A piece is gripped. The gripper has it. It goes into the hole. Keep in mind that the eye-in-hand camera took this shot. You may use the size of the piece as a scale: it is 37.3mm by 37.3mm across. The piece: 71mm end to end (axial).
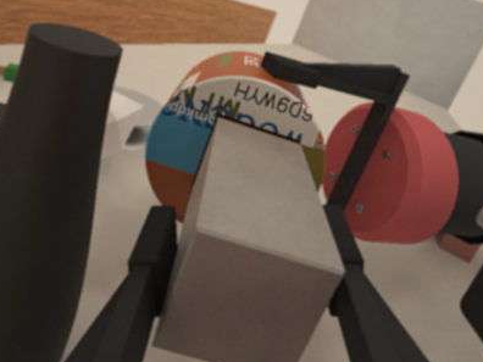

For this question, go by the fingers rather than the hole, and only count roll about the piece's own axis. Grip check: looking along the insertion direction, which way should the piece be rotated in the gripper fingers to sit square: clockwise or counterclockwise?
Counterclockwise
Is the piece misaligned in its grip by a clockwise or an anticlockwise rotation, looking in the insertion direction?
Clockwise
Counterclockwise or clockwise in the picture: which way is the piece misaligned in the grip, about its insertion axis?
clockwise
